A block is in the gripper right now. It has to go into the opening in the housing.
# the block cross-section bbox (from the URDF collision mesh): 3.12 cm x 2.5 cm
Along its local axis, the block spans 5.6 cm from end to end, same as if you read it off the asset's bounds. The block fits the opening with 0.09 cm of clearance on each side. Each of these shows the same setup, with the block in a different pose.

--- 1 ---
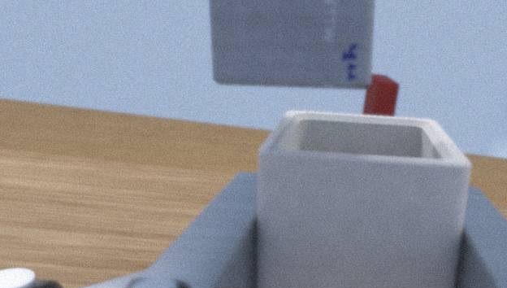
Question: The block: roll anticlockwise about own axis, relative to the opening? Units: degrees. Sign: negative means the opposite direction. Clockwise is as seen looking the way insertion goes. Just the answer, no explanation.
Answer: -1

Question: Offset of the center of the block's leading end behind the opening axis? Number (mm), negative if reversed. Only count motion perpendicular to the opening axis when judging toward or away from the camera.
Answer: -0.4

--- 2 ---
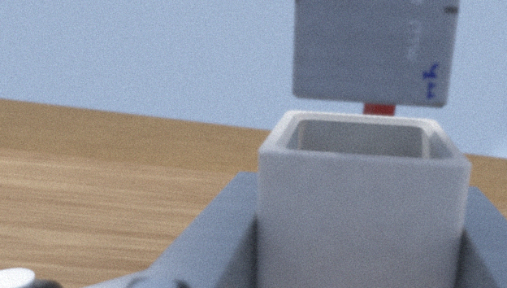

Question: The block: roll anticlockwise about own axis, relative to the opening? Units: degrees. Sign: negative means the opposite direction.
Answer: 0

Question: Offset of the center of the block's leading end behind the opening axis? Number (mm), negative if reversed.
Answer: 0.0

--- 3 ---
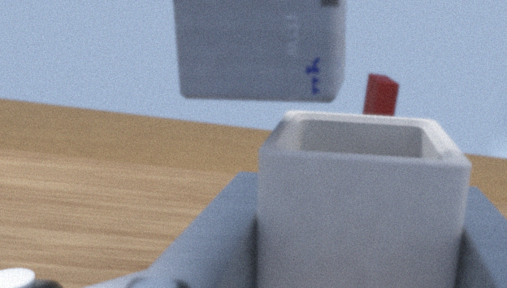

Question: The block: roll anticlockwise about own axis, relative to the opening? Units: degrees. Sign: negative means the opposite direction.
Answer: -2

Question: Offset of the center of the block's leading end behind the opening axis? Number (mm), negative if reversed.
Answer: -0.1

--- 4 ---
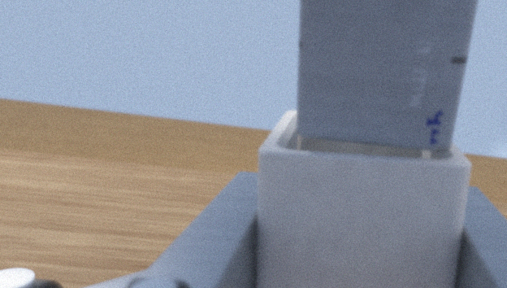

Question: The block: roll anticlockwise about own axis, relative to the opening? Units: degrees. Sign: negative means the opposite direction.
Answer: -4

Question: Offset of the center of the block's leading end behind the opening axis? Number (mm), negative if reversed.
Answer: -1.9

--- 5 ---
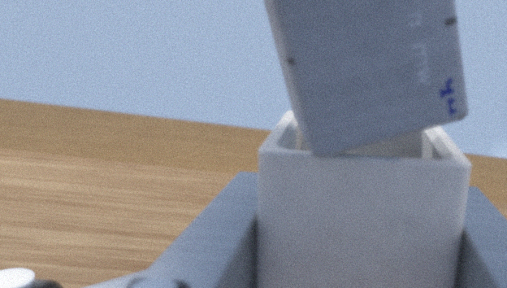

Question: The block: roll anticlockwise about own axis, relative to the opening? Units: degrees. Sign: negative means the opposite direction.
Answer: 12

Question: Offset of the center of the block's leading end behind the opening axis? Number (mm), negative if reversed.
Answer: -6.0

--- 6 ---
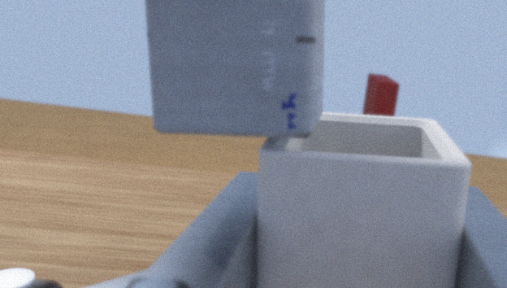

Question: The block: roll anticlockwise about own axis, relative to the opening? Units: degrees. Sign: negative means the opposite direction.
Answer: 0

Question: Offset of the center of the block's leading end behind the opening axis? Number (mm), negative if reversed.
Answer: -2.2

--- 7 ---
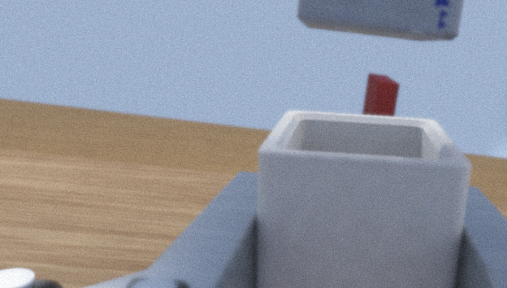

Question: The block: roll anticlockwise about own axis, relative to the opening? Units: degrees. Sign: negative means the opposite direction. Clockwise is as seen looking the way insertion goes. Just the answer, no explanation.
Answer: 2

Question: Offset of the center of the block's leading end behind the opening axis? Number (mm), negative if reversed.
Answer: 0.0

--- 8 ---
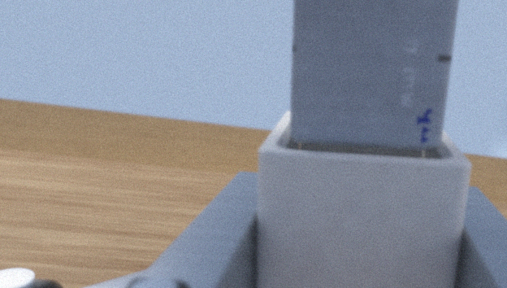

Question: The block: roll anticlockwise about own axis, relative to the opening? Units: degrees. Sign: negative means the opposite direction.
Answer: 0

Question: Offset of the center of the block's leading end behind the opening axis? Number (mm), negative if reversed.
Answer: 0.0
